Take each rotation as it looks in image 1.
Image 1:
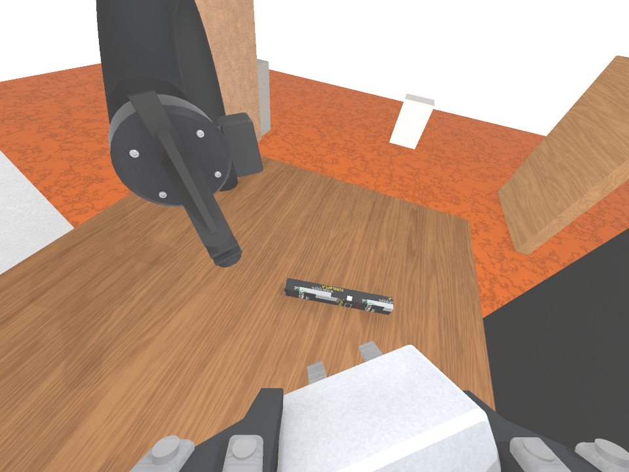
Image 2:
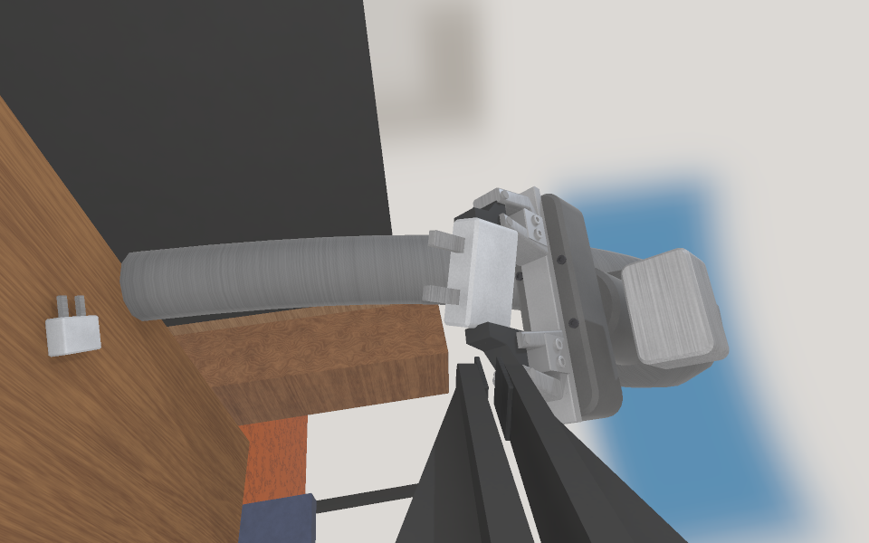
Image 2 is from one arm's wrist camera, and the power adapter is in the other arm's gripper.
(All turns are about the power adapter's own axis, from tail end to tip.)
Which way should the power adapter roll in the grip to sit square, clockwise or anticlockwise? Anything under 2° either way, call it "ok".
clockwise

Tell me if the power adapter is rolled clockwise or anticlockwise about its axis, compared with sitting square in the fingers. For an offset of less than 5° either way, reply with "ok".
anticlockwise
